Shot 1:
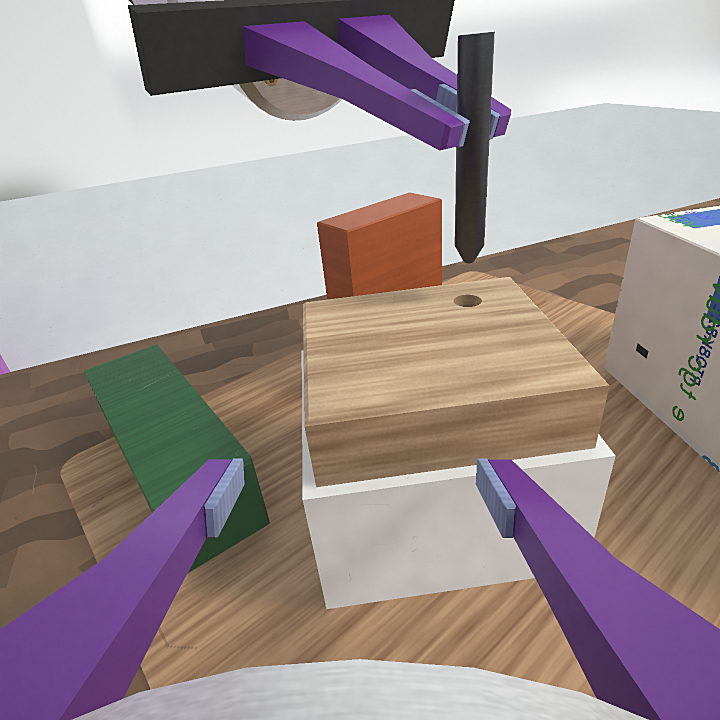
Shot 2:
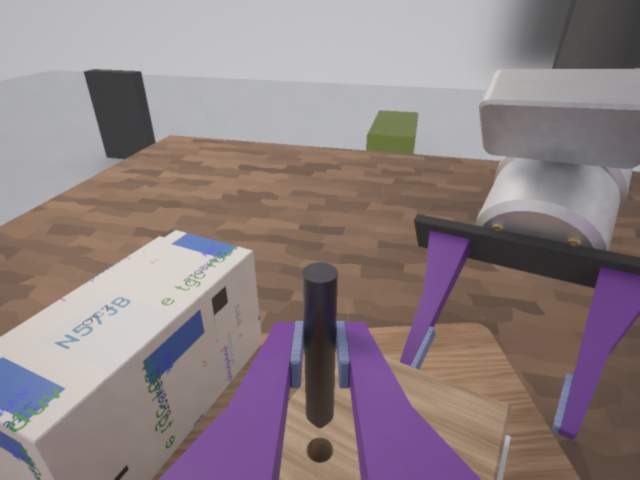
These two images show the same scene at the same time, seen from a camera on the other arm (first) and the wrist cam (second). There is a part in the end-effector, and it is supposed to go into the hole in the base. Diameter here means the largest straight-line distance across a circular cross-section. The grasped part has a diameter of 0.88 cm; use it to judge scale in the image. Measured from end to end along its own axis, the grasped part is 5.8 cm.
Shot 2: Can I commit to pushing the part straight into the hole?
Yes. It's lined up and straight, so slide it straight in.
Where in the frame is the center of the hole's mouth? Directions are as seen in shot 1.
(467, 300)
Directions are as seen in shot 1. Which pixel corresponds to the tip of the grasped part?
(468, 261)
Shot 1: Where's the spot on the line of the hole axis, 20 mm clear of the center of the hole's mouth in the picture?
(469, 240)
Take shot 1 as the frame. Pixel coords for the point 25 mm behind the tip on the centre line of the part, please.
(471, 176)
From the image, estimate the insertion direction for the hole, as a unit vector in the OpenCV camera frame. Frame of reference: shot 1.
[0.09, 0.84, 0.54]
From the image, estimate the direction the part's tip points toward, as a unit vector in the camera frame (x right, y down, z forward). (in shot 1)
[0.09, 0.84, 0.54]
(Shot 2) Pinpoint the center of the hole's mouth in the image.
(319, 449)
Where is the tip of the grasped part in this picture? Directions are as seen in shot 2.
(319, 424)
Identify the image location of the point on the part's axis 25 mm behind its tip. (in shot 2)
(319, 368)
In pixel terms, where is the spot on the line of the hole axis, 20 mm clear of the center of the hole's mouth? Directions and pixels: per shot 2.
(319, 410)
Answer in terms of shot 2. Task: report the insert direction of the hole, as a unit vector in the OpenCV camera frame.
[0.00, 0.86, 0.51]
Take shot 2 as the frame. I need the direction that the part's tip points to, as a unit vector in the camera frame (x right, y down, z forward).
[0.00, 0.86, 0.51]
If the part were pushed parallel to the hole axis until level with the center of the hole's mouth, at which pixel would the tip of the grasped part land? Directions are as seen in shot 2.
(319, 449)
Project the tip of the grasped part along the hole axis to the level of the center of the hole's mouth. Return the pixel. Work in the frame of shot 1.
(467, 300)
